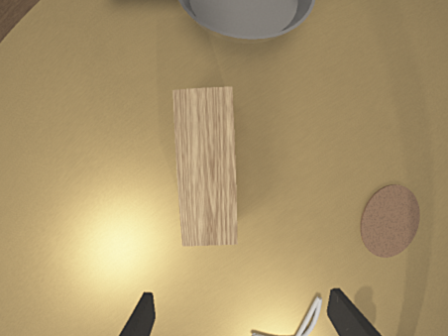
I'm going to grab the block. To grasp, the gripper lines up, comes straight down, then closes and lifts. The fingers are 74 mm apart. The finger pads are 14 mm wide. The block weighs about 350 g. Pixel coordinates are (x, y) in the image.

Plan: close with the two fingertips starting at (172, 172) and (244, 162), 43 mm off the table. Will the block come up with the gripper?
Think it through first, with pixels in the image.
Way in: clear.
The fingers overlap it by 34 mm from their tips.
Width at the pads: 53 mm
Once gripped, the pads press on it about 5° from head-on.
Weight: about 350 g
Center of mass: (207, 165), 2 mm horizontally from the middle of where it's gripped
The pads can hold that.
Answer: Yes
